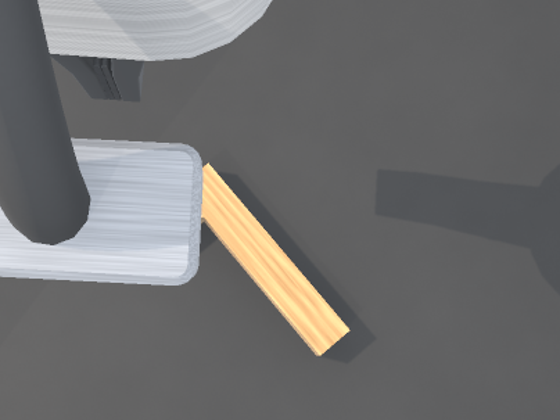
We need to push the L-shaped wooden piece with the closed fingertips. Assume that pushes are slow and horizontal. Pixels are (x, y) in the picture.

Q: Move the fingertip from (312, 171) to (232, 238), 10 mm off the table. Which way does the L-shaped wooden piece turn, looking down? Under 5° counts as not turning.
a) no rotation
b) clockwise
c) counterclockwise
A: c
